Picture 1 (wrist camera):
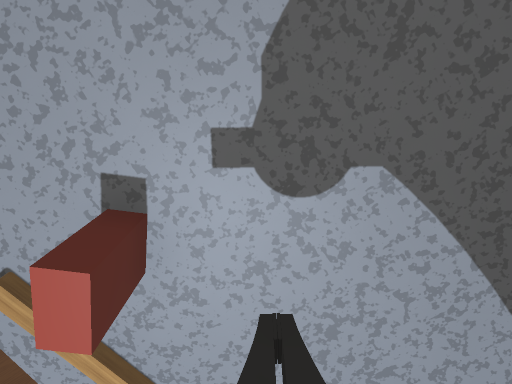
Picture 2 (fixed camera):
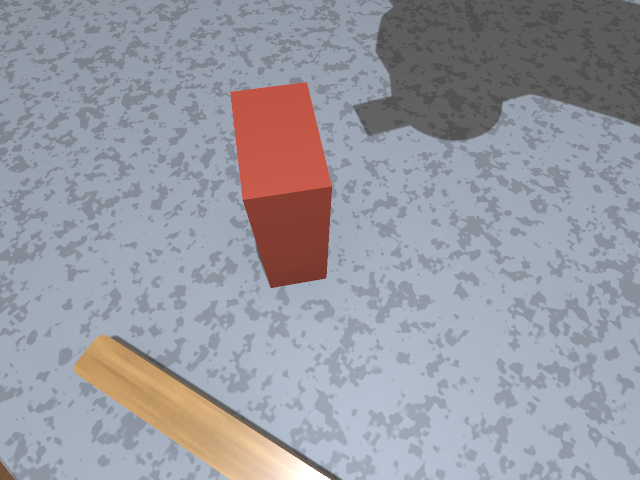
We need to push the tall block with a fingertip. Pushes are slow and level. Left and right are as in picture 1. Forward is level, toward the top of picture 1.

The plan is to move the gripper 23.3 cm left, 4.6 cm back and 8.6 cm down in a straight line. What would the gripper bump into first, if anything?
The tall block
